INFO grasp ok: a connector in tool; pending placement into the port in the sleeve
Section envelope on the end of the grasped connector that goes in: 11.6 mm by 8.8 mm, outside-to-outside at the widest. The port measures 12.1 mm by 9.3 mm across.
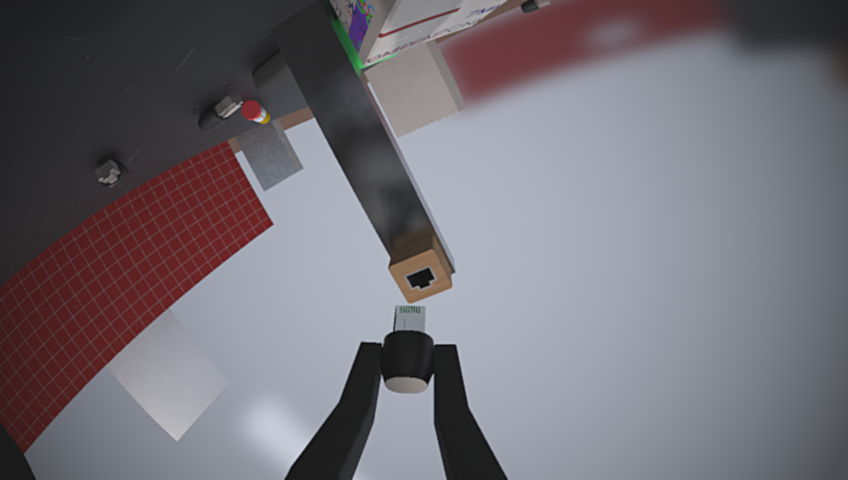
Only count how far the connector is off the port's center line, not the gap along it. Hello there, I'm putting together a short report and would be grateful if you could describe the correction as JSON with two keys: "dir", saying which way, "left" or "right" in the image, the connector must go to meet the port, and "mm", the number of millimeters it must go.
{"dir": "right", "mm": 3}

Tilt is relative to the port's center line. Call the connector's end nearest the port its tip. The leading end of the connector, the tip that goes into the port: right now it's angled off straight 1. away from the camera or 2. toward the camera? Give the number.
2

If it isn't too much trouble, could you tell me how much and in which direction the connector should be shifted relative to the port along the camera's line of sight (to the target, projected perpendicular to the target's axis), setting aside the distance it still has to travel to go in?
3 mm away from the camera

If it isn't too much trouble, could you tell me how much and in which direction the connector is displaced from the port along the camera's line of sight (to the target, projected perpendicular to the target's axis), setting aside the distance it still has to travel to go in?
3 mm toward the camera

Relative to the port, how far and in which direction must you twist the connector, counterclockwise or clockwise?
Twist it 25.8° counterclockwise.
